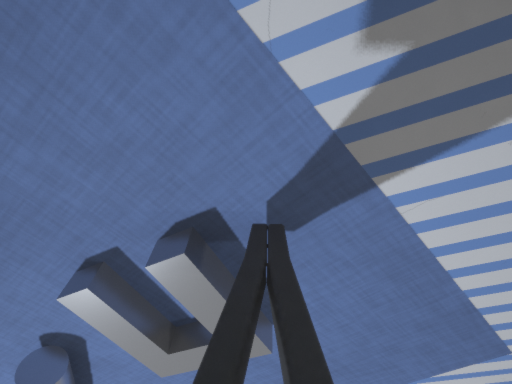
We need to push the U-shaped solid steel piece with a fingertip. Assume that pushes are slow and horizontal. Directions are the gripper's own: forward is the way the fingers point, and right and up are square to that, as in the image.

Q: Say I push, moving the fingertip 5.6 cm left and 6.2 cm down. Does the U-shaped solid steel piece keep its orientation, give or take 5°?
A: No.
